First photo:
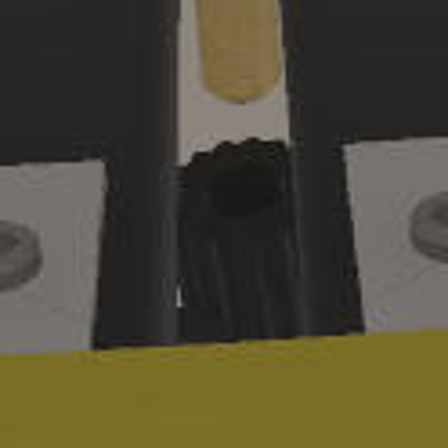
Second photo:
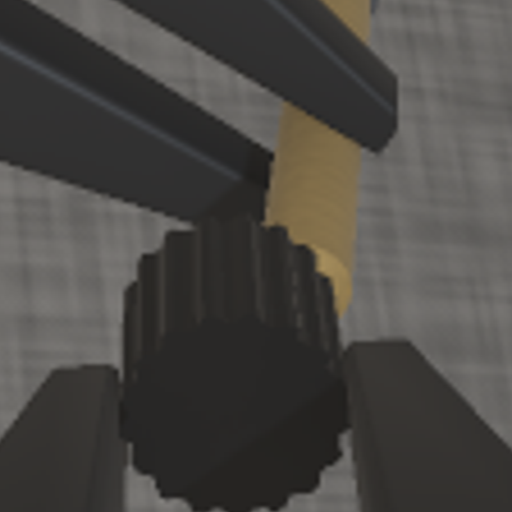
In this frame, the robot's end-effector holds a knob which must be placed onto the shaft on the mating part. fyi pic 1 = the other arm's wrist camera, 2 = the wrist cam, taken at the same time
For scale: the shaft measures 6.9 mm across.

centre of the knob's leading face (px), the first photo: (243, 190)
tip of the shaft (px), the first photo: (242, 91)
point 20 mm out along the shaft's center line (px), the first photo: (256, 274)
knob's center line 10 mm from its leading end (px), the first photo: (258, 275)
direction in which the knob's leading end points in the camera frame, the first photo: [-0.17, -0.85, -0.50]
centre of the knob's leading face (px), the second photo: (229, 312)
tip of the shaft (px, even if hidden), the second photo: (302, 298)
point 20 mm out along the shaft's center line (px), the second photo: (285, 447)
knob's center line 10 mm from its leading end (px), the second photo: (233, 383)
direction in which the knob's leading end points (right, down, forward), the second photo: [0.01, -0.52, 0.85]
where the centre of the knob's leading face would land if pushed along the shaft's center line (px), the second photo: (237, 266)
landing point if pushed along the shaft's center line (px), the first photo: (238, 124)
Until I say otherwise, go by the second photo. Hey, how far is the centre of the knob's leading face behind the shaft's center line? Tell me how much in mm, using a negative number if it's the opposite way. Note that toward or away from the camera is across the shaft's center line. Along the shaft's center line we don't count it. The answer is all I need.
-2
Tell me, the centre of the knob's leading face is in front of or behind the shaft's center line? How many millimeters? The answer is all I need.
2 mm in front
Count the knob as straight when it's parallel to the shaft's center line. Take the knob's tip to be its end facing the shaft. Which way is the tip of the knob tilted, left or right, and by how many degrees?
Left, 6 degrees
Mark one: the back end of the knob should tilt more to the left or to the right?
left
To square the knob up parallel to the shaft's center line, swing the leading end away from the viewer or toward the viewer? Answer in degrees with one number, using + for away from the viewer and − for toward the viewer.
-2
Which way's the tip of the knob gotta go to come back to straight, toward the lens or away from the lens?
Toward
